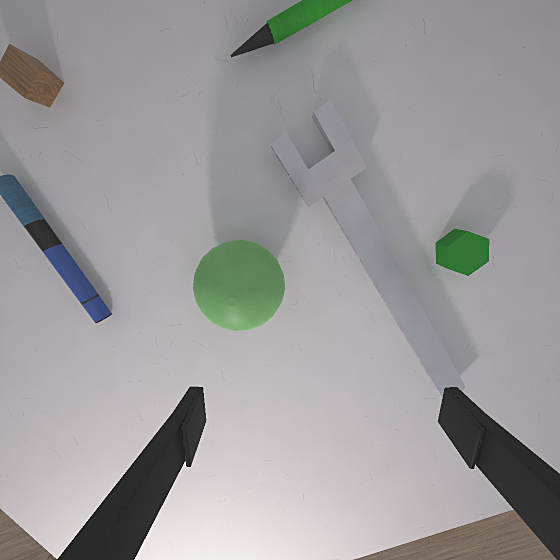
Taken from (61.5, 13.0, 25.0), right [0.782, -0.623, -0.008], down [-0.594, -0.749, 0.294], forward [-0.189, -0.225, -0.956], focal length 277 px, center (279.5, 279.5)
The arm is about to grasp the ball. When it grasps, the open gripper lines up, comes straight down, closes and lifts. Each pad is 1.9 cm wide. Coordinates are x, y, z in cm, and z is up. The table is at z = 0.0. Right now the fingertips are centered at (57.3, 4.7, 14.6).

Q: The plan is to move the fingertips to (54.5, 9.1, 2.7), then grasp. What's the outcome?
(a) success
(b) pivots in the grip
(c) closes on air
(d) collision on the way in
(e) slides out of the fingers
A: a
